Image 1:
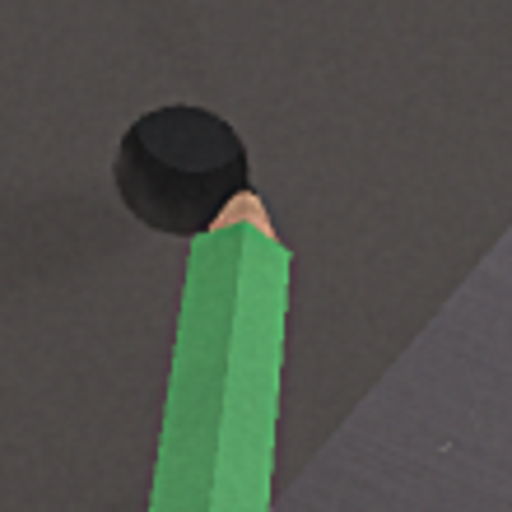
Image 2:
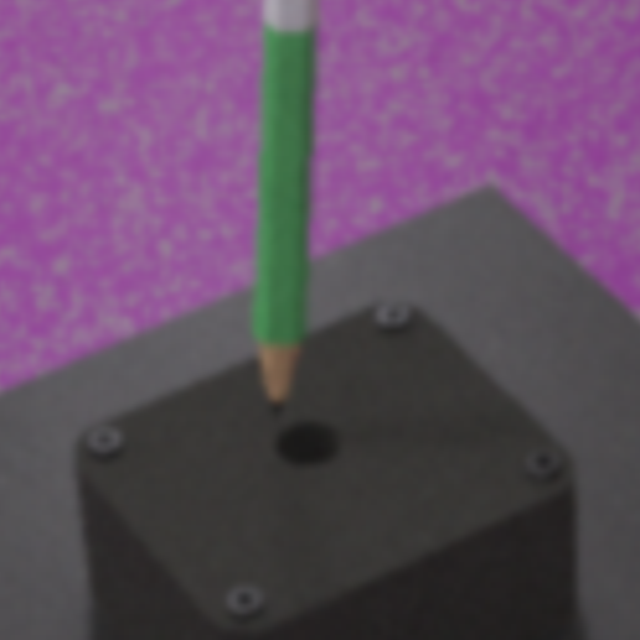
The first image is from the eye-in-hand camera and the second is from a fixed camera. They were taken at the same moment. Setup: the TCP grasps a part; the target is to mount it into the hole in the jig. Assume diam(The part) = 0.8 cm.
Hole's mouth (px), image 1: (181, 171)
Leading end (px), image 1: (247, 188)
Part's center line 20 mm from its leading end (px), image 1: (232, 307)
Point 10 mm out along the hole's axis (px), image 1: (174, 201)
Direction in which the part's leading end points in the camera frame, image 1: [-0.06, -0.46, 0.88]
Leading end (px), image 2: (276, 416)
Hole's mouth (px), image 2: (308, 443)
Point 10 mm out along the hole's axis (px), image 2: (304, 392)
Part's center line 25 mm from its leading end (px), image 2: (282, 270)
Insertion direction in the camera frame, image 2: [0.06, 0.82, 0.57]
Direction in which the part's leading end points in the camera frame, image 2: [-0.03, 0.91, 0.41]
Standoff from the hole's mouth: 4 mm
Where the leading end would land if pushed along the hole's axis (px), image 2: (278, 434)
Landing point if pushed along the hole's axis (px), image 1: (248, 177)

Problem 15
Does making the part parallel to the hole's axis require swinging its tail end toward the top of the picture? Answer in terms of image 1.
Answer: Yes

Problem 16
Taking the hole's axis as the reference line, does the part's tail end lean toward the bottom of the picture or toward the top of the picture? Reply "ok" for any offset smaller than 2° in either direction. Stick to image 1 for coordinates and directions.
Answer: Down
